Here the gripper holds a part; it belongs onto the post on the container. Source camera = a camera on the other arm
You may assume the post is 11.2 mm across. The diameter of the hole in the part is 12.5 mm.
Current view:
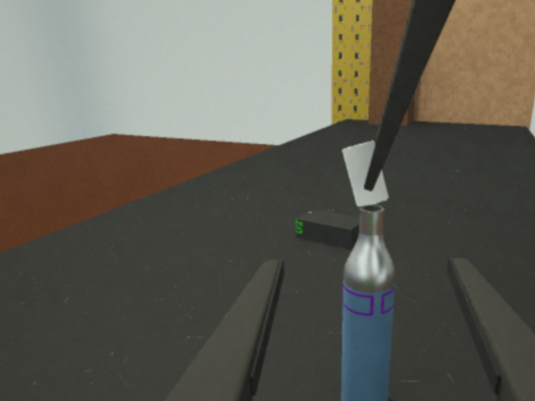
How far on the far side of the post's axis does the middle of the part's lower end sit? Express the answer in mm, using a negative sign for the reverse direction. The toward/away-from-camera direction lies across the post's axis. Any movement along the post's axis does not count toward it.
+1.6
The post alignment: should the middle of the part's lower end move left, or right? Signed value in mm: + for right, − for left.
-0.4
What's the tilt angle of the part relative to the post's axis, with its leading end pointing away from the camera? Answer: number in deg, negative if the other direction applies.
-9
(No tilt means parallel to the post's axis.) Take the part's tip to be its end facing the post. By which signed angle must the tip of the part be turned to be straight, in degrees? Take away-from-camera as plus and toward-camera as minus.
+9°
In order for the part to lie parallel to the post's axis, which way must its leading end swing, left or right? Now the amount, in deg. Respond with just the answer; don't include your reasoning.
left, 17°
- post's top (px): (371, 208)
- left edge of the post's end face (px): (360, 207)
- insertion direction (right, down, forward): [-0.01, 0.94, 0.34]
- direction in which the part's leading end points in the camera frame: [0.26, 0.95, 0.17]
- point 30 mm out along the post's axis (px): (374, 144)
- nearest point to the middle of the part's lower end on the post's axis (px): (372, 203)
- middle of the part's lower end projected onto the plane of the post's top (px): (372, 207)
